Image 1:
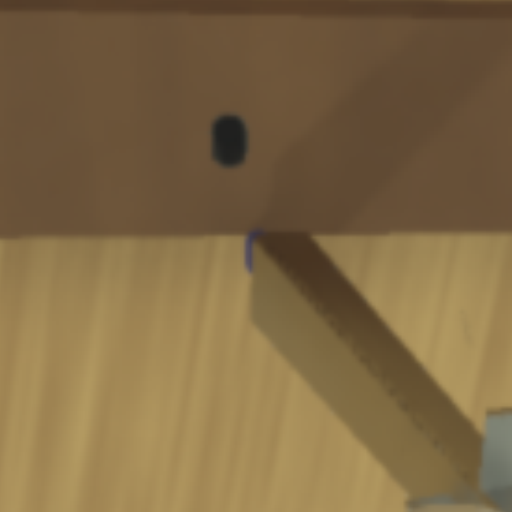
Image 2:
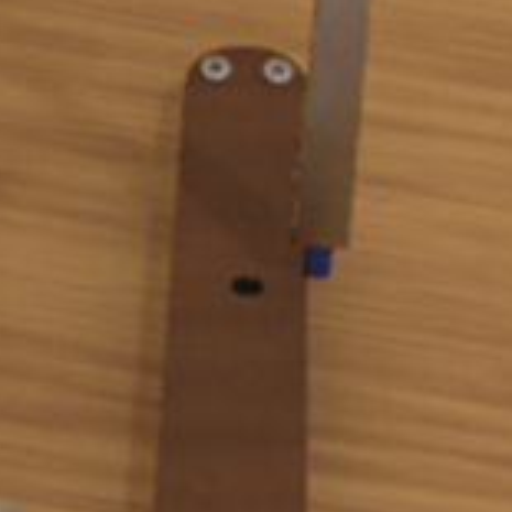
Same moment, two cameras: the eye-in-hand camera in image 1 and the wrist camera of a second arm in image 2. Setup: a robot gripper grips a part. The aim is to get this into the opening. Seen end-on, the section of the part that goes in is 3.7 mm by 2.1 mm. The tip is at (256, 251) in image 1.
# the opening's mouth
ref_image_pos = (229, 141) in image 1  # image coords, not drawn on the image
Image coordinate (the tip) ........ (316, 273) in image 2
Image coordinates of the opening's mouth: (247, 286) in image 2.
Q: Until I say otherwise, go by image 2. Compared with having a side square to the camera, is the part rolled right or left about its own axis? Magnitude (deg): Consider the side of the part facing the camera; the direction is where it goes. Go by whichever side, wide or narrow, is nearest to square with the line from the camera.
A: Unclear from this view: somewhere between 11° left and 22° right. A closer look or another angle would help.
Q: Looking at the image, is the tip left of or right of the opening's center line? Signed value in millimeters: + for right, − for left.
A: 9
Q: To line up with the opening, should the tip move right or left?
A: left
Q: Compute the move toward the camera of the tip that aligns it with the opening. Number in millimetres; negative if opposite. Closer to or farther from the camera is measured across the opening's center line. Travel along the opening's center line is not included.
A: 2
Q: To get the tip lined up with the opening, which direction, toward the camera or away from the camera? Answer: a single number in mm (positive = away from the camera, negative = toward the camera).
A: -2
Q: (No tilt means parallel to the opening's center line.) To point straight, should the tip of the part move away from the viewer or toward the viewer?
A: away
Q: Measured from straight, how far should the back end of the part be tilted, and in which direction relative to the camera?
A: 13°, toward the camera
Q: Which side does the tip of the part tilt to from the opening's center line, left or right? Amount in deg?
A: 0°
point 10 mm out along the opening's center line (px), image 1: (233, 176)
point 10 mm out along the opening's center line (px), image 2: (247, 241)
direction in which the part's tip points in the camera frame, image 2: [-0.09, 0.66, 0.75]
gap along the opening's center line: 0 mm
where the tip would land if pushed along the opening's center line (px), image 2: (316, 274)
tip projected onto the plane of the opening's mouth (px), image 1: (256, 249)
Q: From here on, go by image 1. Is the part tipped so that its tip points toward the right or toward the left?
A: Its tip points toward the left.
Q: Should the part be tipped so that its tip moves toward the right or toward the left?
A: Its tip should move toward the right.
